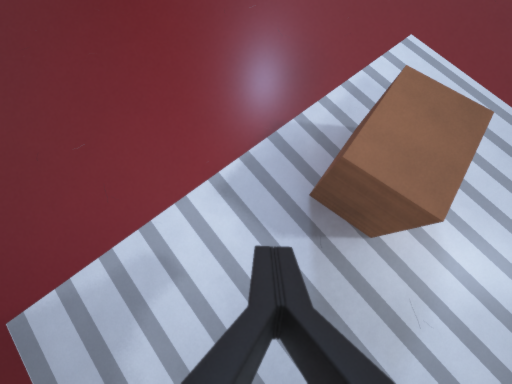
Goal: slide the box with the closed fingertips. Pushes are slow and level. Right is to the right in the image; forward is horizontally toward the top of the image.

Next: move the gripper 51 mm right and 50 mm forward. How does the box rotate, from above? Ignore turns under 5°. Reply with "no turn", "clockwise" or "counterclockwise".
clockwise
